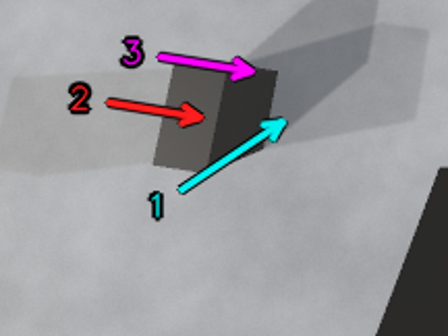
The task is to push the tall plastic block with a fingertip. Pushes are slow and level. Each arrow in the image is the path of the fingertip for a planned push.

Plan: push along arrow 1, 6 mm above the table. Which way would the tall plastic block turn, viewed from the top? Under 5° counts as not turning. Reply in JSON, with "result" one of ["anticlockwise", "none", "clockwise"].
{"result": "anticlockwise"}

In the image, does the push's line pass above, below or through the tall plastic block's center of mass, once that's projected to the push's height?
Below it

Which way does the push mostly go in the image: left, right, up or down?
right

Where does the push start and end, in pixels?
From (181, 189) to (282, 122)
